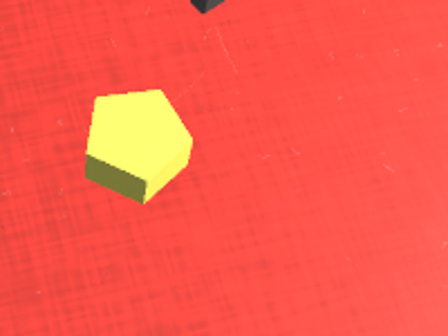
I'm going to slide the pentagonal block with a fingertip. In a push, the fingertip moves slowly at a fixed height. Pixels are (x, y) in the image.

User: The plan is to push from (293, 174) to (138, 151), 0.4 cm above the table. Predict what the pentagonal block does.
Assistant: It slides along with almost no turn.
